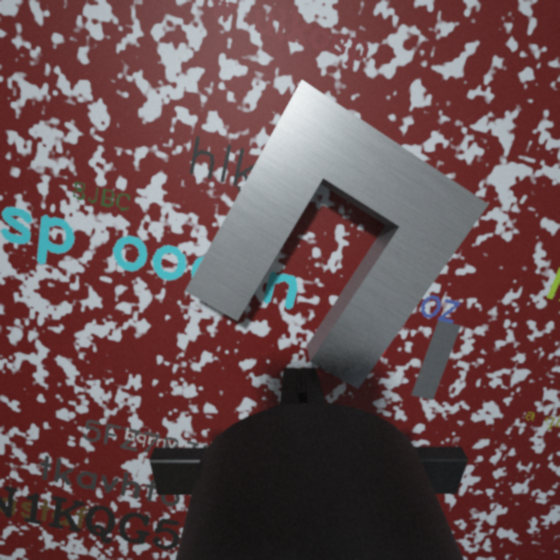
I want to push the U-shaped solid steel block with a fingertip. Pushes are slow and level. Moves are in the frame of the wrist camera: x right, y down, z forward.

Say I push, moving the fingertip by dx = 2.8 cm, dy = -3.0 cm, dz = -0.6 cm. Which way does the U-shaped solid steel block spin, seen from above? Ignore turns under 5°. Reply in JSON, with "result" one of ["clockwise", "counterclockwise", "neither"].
{"result": "counterclockwise"}
